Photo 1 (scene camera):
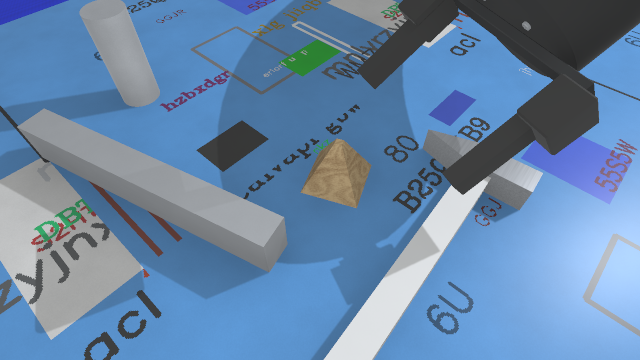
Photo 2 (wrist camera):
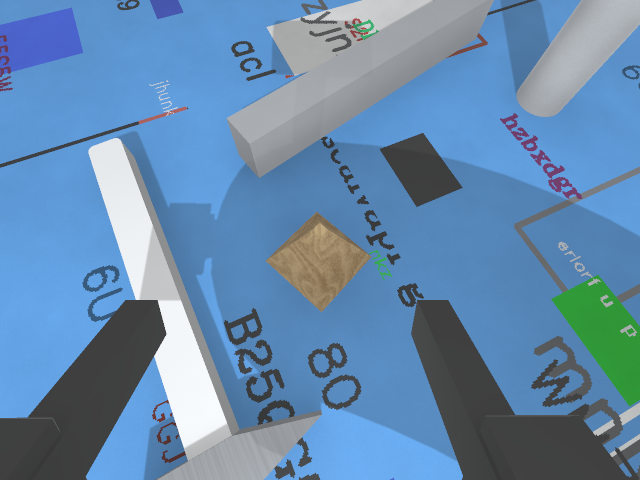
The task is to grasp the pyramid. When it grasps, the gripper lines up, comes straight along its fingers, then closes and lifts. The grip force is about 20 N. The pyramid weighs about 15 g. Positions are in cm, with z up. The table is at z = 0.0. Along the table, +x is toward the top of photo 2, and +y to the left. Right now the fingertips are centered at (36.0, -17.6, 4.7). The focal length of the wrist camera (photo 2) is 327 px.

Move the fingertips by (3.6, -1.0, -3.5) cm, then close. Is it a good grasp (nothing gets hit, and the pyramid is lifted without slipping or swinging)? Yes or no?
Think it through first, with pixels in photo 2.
Open fingertips: (225, 255) and (406, 256)
Their height above the table: 1.3 cm
Way in: clear.
The fingers overlap it by 1.5 cm from their tips.
They meet a corner or a slope.
That's too steep for friction to hold.
Answer: No
